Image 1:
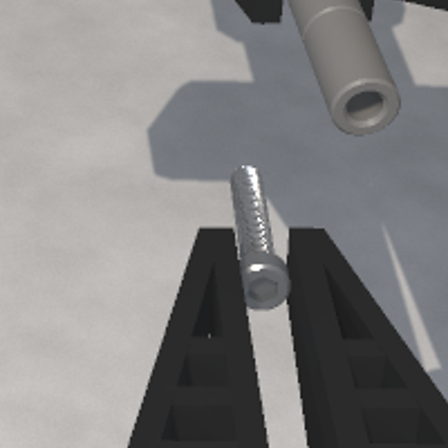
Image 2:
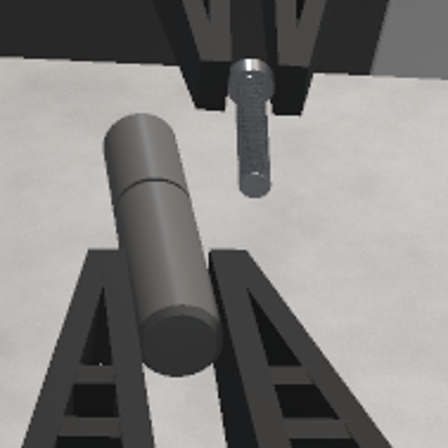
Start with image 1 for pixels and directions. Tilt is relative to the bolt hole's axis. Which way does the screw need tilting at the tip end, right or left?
Left
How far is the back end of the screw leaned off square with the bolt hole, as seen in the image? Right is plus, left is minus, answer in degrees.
-3°
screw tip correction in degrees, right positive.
-3
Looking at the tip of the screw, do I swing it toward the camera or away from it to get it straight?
Toward
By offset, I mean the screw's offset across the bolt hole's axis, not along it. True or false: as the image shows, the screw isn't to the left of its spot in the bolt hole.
False
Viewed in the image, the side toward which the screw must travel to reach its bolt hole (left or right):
Right
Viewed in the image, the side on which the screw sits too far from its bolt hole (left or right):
Left
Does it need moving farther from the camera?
No.
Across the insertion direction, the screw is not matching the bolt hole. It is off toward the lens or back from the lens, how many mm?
Back from the lens, 2 mm.
